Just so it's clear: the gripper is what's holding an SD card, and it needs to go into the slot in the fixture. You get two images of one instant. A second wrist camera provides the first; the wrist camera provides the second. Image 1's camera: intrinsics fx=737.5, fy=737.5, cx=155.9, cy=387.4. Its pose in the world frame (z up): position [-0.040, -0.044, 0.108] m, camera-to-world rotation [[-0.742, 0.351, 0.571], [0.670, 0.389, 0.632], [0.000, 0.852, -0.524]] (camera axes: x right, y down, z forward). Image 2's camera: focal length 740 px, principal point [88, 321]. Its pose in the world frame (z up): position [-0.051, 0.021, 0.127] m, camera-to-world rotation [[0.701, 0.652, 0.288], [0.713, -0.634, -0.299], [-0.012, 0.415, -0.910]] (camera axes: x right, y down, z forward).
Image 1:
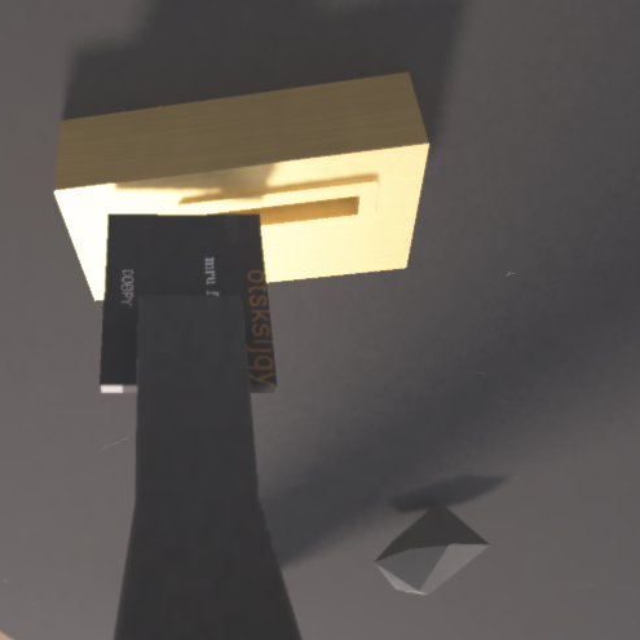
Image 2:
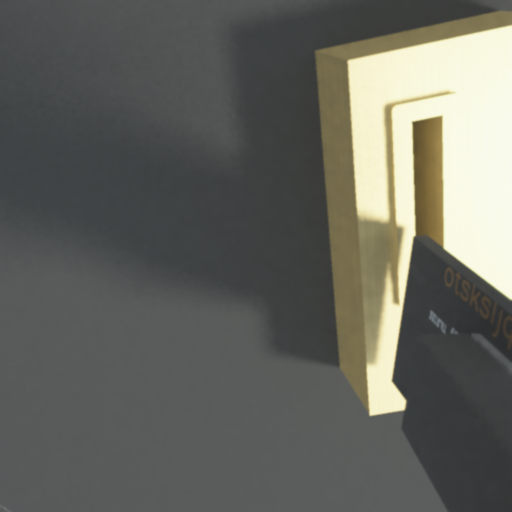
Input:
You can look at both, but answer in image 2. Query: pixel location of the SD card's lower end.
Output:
[408, 311]
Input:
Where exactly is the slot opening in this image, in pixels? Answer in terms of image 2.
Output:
[429, 207]
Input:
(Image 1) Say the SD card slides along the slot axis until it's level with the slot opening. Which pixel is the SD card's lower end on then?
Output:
[183, 206]
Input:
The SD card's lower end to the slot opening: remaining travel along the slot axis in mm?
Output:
2 mm
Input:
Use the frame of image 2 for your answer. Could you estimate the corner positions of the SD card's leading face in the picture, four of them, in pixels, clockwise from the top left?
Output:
[412, 235], [427, 234], [404, 380], [390, 380]
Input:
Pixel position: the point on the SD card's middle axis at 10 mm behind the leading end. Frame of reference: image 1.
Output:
[184, 265]
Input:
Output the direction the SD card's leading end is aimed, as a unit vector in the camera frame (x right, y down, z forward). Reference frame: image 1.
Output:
[0.00, -0.85, 0.52]
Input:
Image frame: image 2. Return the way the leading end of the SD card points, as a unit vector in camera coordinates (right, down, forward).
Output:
[0.01, -0.41, 0.91]
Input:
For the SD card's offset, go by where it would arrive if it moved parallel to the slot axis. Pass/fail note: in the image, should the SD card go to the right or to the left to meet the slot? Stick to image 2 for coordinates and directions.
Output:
To the right
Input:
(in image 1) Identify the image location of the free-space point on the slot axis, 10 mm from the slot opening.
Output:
[282, 261]
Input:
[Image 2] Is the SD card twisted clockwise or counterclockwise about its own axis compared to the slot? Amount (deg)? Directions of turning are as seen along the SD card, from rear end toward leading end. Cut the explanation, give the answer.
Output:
clockwise, 9.7 degrees
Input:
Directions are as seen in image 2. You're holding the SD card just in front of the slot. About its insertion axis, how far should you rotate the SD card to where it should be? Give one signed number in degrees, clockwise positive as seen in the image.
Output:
-9.7°
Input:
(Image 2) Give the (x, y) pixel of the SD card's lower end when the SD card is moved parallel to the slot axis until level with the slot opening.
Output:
[401, 304]
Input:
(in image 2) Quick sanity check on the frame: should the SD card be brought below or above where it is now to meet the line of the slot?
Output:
Above
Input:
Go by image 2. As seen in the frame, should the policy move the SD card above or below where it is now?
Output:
Above
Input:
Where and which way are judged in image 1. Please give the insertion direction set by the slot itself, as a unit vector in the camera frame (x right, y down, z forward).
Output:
[0.00, -0.85, 0.52]
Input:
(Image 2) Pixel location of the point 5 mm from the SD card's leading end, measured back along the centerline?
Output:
[421, 324]
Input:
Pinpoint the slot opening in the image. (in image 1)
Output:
[276, 214]
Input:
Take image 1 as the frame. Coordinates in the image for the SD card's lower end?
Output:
[183, 217]
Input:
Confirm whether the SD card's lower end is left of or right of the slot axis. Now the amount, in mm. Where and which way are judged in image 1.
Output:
left, 15 mm
